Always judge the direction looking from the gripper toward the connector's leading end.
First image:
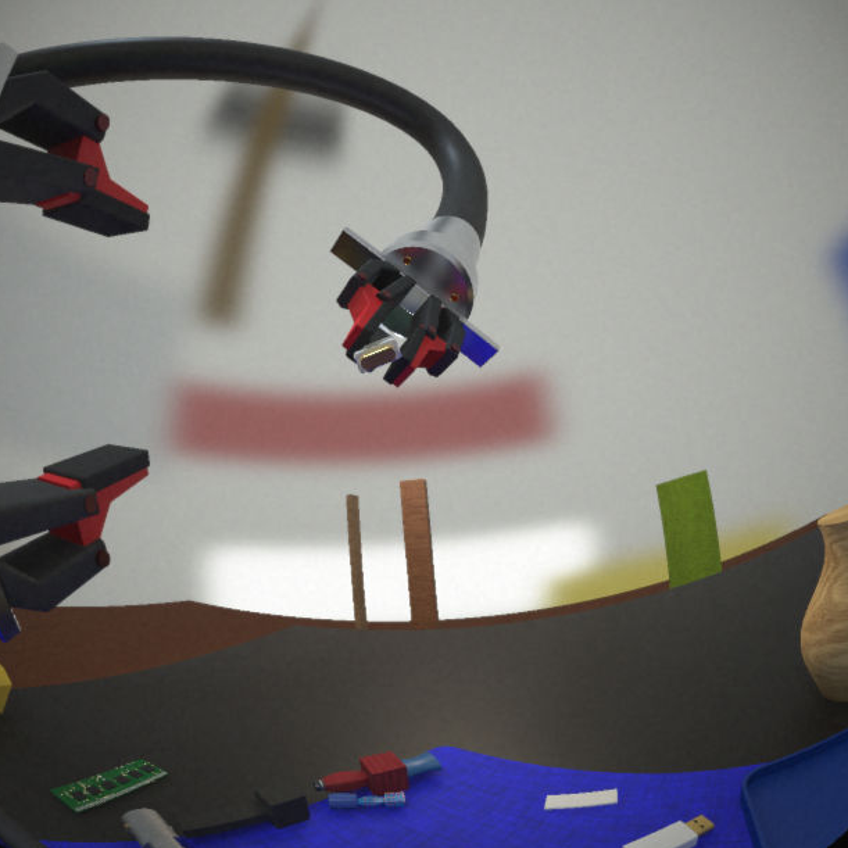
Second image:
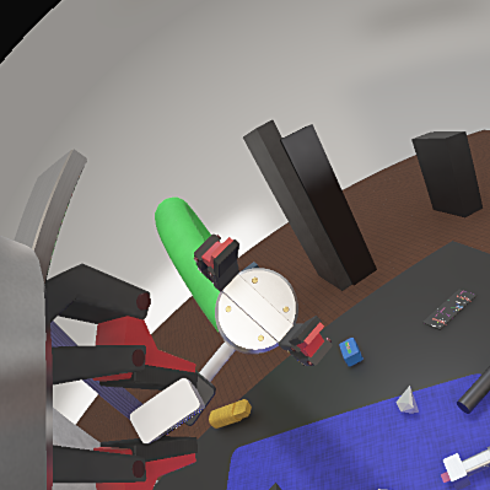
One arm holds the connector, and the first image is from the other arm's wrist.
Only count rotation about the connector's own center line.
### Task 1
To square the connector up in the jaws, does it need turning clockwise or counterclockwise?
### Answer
clockwise
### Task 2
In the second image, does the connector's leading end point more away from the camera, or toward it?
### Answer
away
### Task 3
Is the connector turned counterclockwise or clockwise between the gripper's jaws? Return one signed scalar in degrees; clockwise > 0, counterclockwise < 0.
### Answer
-31
